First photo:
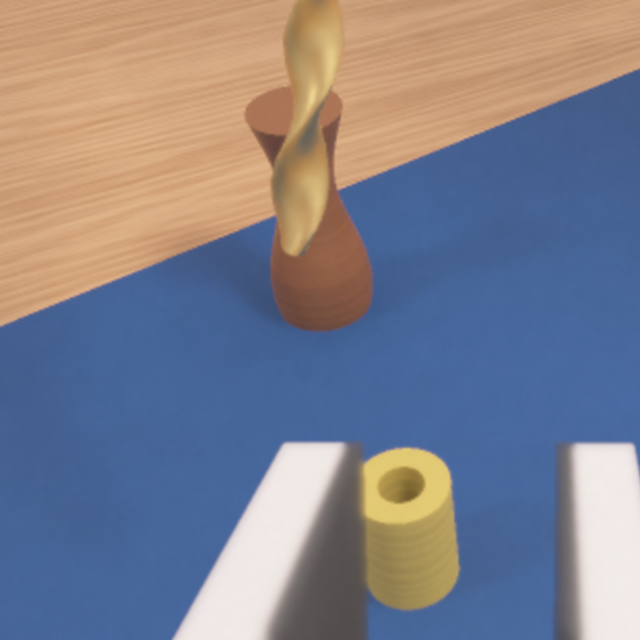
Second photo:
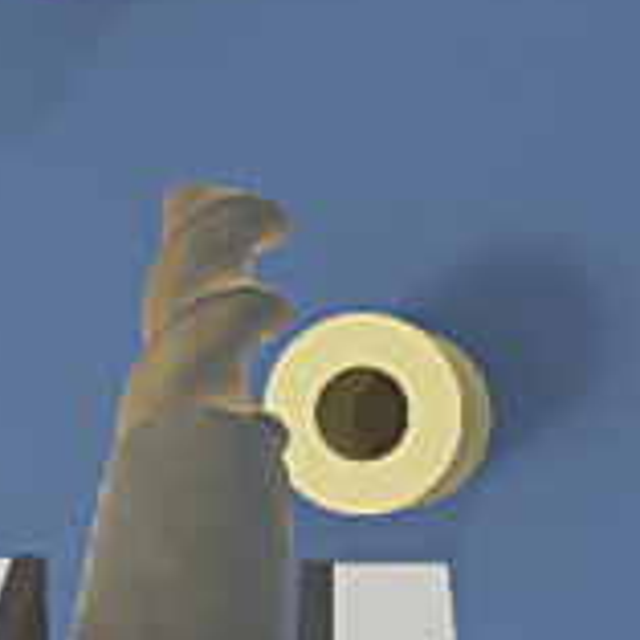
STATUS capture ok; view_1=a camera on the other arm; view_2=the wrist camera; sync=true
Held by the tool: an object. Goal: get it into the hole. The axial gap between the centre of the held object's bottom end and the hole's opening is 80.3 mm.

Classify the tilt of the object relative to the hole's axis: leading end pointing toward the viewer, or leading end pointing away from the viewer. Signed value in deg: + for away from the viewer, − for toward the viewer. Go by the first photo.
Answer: -17
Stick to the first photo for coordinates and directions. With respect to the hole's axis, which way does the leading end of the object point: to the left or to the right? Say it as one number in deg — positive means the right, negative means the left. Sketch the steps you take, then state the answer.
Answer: Leading end at (294, 246)
30 mm back along its center line: (308, 97)
If it were straight, that would be at (270, 116)
The difference has a component of 39.6 px to the right
At about 5.52 px/mm, that's 39.6 / 5.52 = 7.2 mm
Its rear end leans asin(7.2 / 30) = 14° that way, so its leading end points to the left
So: -14
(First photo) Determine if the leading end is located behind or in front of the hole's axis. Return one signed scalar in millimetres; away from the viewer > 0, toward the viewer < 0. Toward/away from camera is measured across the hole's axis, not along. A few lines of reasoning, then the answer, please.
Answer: Leading end at (294, 246), hole at (401, 484)
Gap along the axis ≈ 80.3 mm
Pushed straight in, it lands at (342, 513)
Its miss has a component of 16.5 px toward the viewer
Scale that way ≈ 3.16 px/mm
Offset = 16.5 / 3.16 = 5.2 mm
So: -5.2
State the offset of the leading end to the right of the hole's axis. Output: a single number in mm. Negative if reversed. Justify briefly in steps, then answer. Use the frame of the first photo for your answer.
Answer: Leading end at (294, 246), hole at (401, 484)
Gap along the axis ≈ 80.3 mm
Pushed straight in, it lands at (342, 513)
Its miss has a component of 62.5 px to the left
Scale that way ≈ 4.25 px/mm
Offset = 62.5 / 4.25 = 14.7 mm
So: -14.7
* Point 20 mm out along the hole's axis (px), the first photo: (393, 427)
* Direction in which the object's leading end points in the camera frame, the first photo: [-0.16, 0.94, 0.30]
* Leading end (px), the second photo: (226, 216)
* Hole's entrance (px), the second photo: (361, 413)
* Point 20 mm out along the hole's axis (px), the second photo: (333, 410)
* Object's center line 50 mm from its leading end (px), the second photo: (207, 395)
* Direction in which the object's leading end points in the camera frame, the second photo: [-0.06, -0.22, 0.97]
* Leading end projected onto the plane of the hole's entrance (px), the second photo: (368, 283)
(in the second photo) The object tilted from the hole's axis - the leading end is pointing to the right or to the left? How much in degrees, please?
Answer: Left, 10°
